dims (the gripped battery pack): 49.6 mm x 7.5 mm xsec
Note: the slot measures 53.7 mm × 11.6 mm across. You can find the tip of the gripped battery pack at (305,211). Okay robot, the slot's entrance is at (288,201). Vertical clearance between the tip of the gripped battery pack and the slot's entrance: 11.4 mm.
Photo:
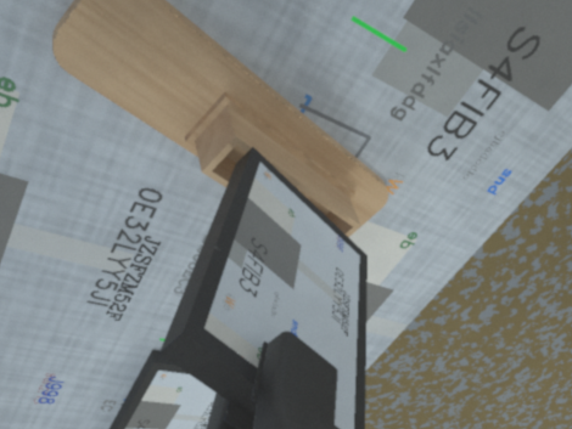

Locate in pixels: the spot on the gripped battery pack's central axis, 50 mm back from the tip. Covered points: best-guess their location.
(289,301)

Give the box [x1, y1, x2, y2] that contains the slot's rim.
[211, 144, 353, 247]

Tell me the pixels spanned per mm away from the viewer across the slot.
2.4

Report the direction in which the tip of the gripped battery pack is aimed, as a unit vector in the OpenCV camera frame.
[0.00, -0.64, 0.77]

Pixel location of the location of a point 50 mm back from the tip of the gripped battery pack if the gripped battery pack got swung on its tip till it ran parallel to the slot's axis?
(346,330)

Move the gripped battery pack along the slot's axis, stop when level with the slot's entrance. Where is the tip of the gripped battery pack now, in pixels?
(297,188)

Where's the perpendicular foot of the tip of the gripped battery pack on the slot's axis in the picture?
(295,224)

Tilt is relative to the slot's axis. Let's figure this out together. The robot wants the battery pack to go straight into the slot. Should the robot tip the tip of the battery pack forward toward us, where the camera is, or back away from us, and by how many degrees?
Forward toward us, 17 degrees.

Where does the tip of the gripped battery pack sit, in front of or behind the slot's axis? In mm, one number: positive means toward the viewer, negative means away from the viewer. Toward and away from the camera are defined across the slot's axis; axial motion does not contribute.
3.8

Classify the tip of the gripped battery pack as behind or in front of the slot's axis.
In front

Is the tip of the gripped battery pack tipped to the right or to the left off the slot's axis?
Right

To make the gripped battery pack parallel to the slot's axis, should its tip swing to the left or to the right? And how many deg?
Left, 13°

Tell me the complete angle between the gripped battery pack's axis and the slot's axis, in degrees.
22°

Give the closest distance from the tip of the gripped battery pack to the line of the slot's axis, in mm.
5.6 mm
